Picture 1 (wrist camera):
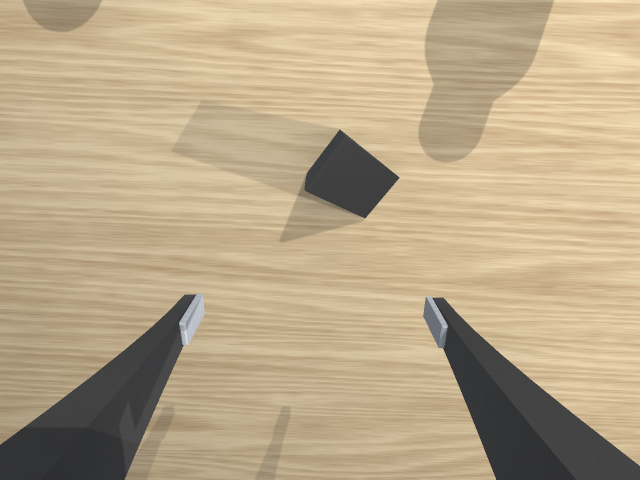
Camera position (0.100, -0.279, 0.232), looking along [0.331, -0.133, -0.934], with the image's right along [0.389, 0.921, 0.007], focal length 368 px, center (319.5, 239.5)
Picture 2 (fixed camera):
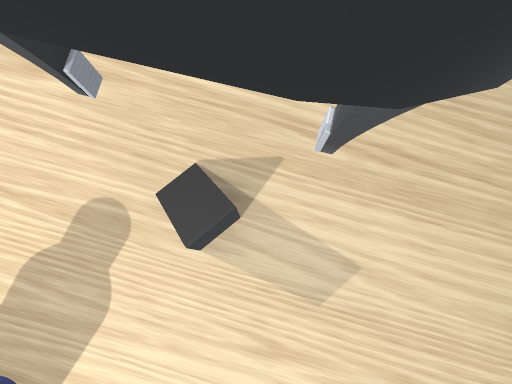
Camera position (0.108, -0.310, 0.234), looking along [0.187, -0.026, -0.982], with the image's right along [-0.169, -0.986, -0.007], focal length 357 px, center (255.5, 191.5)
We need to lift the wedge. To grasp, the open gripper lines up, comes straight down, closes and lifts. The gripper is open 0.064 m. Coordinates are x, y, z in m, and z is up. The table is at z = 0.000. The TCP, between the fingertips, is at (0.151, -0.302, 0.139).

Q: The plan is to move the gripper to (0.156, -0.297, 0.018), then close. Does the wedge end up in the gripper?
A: No

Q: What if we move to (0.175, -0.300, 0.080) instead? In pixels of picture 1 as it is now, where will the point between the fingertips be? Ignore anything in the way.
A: (339, 279)

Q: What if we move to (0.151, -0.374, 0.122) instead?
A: (131, 348)

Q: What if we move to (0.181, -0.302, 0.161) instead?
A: (359, 441)
